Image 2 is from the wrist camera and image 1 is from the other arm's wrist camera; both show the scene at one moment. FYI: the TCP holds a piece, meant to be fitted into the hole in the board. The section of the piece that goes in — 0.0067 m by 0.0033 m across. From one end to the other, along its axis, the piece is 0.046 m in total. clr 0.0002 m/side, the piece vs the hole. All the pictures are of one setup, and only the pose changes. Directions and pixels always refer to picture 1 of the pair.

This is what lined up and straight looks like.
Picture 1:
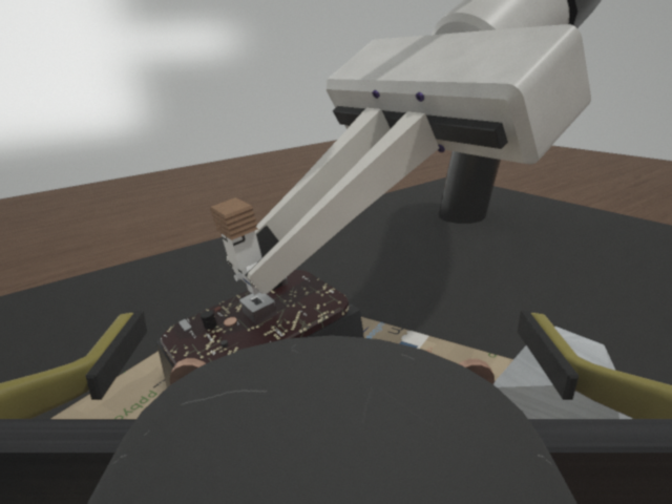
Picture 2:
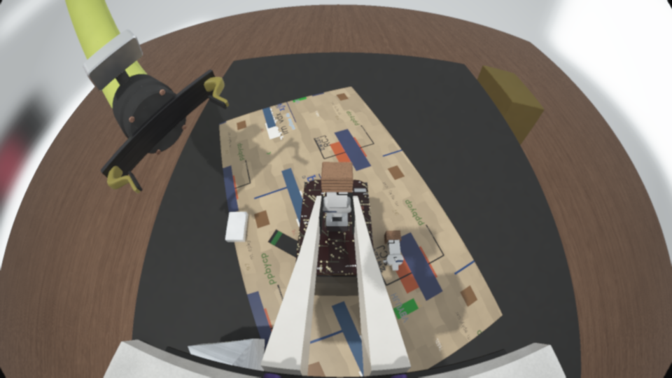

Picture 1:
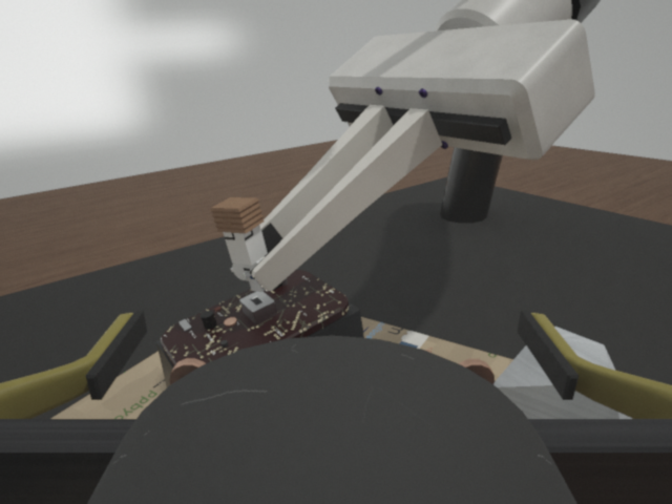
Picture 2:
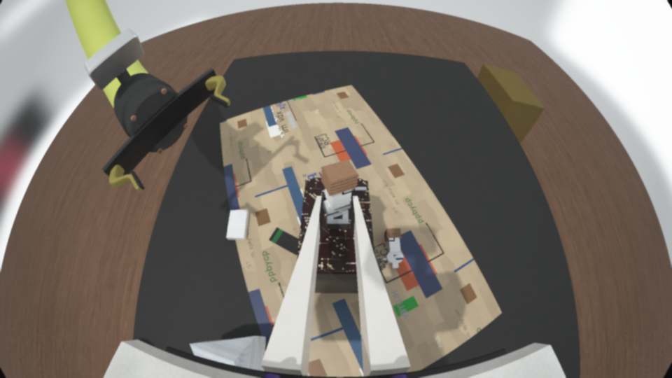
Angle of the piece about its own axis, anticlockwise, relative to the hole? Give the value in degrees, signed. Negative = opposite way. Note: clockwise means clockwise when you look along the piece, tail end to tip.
24
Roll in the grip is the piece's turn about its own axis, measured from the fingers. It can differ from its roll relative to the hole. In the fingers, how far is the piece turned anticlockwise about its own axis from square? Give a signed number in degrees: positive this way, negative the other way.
24
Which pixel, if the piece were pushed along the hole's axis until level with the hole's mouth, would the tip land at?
[261, 299]
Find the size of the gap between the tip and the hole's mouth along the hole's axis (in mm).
5.7 mm

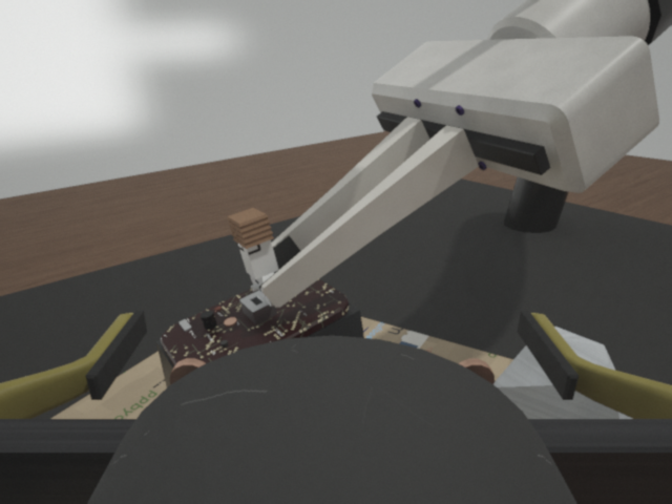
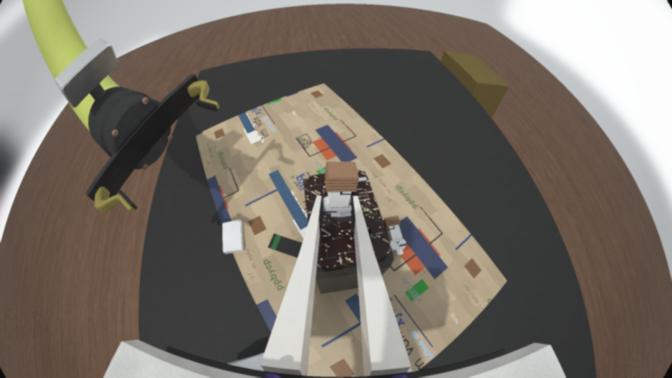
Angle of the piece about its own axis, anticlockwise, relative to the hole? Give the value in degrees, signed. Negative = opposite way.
-4
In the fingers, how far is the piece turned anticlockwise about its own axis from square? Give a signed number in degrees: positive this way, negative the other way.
6
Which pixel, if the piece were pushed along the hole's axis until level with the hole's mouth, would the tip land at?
[272, 304]
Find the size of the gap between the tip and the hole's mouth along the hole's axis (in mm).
0.4 mm
